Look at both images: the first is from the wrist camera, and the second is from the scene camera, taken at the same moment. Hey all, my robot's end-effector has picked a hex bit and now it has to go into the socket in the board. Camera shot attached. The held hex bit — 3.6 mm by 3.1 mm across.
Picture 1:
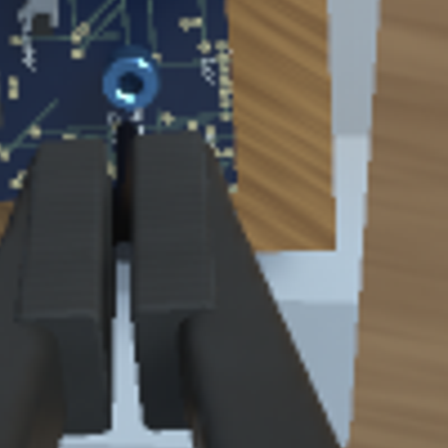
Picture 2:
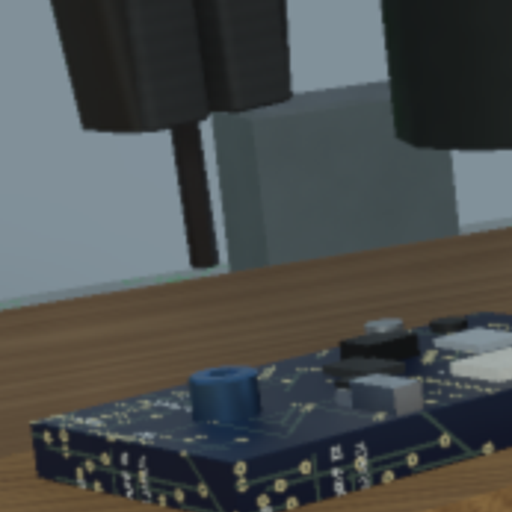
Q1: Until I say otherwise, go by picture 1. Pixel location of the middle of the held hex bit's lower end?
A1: (126, 130)
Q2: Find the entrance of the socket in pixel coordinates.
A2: (130, 85)
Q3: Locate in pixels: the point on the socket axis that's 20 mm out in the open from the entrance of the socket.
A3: (124, 147)
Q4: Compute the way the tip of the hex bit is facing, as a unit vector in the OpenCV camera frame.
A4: [0.06, -0.34, 0.94]
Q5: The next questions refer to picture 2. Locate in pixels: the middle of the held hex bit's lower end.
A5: (205, 266)
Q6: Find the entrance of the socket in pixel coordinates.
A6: (222, 372)
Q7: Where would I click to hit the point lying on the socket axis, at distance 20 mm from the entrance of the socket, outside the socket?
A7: (202, 214)
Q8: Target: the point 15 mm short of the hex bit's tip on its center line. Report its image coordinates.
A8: (187, 147)
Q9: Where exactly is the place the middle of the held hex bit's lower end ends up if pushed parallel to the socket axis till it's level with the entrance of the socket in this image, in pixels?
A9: (218, 372)
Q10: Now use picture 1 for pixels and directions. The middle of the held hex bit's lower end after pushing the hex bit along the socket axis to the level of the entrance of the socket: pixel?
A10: (130, 90)
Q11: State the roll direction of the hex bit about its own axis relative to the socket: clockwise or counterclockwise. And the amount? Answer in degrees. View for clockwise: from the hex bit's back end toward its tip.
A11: Hard to tell from this view: somewhere between 5° clockwise and 42° counterclockwise. I'd look again from closer, or from another side.
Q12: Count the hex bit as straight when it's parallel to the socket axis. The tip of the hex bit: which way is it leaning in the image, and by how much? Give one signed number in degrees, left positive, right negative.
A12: 2°
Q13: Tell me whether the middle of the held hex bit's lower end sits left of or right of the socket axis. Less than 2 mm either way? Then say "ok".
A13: ok
